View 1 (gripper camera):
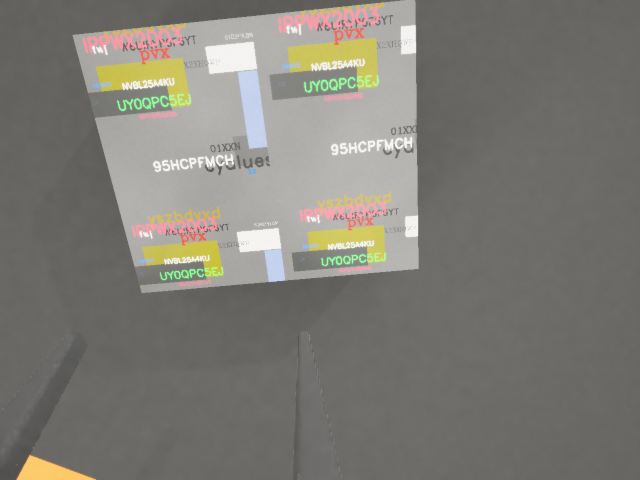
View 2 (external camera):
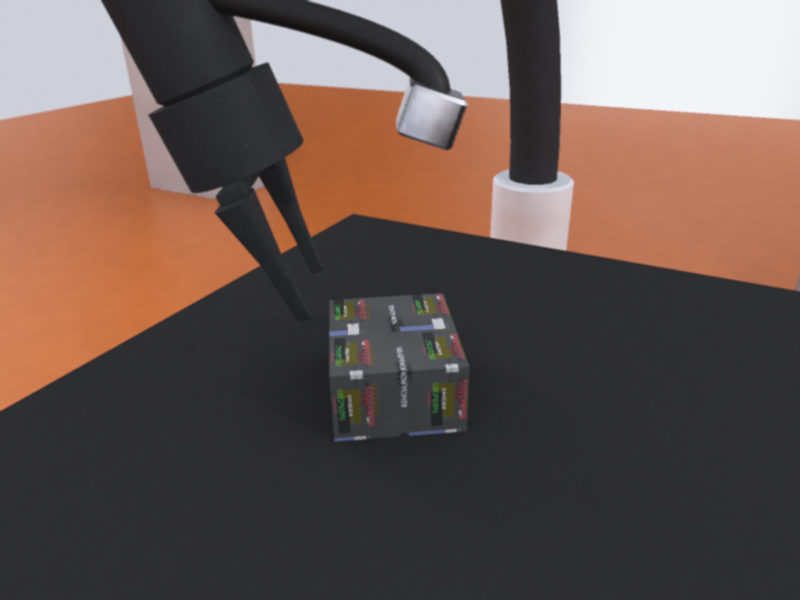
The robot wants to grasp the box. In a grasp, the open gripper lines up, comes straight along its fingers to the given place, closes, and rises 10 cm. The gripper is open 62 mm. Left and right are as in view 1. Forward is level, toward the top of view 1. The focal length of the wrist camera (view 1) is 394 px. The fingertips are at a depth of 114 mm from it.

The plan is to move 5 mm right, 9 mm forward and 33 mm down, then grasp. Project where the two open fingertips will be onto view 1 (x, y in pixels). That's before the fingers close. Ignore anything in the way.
(144, 266) and (316, 266)

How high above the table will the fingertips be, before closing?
24 mm

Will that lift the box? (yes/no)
no

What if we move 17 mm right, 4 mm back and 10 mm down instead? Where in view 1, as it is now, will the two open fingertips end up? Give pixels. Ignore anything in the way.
(158, 333) and (355, 332)

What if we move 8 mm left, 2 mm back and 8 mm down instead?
(74, 329) and (274, 328)

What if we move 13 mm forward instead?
(74, 297) and (297, 296)

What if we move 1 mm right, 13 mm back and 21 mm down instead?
(127, 337) and (305, 336)

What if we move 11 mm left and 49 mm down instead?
(123, 271) and (276, 270)

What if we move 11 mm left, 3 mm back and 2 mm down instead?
(53, 343) and (263, 342)

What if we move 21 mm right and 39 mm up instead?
(81, 451) and (398, 449)
